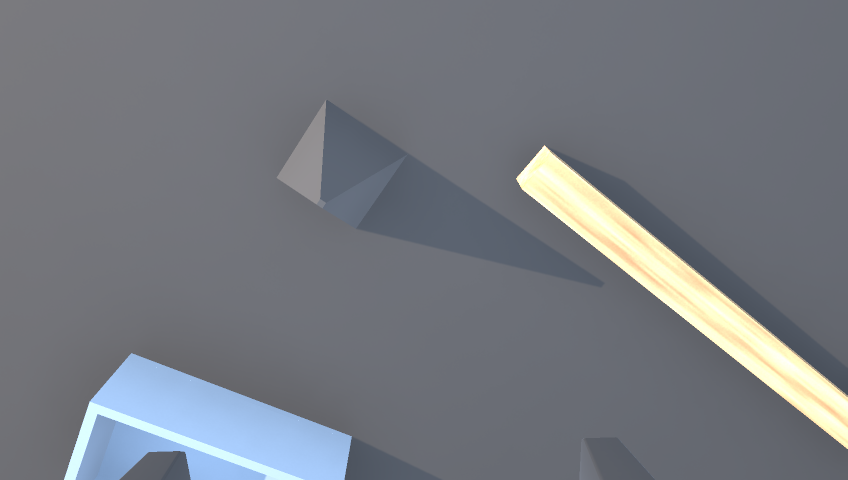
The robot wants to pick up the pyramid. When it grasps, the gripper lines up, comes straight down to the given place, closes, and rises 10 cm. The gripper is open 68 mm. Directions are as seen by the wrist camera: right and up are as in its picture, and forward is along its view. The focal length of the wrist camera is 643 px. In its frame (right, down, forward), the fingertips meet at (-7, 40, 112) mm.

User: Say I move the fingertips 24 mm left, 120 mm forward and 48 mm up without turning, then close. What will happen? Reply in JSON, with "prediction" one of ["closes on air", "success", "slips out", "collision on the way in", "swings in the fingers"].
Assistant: {"prediction": "slips out"}

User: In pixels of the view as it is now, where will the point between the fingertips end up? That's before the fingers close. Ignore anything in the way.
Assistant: (337, 217)

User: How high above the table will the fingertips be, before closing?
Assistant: 17 mm

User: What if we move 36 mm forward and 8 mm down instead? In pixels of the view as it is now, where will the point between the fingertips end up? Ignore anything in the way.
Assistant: (395, 446)
